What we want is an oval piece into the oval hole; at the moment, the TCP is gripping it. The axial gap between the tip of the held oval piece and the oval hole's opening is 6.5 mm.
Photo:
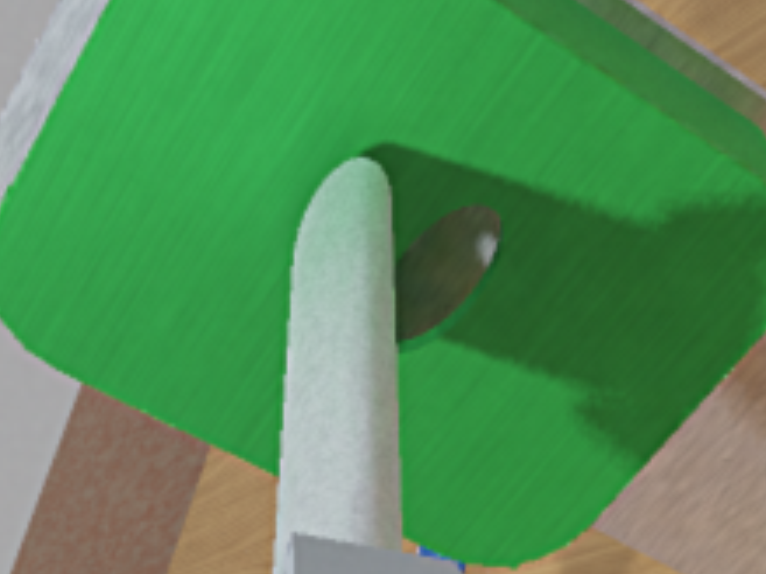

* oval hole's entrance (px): (437, 281)
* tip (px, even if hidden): (341, 239)
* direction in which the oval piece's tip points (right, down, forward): [-0.01, -0.68, 0.74]
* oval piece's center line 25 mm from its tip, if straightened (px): (350, 331)

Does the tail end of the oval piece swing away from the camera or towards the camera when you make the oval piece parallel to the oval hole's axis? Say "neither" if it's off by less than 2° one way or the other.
neither

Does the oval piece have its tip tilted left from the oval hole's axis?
no

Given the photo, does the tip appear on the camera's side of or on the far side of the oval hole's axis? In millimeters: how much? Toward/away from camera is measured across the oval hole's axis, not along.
12.5 mm to the camera's side

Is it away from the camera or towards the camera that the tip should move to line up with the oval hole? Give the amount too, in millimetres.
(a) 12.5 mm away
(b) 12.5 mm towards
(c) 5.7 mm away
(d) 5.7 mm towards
a

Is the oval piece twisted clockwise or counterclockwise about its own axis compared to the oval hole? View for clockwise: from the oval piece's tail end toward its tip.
counterclockwise

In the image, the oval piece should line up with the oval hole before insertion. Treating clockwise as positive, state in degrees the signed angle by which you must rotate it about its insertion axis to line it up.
+16°
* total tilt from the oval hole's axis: 3°
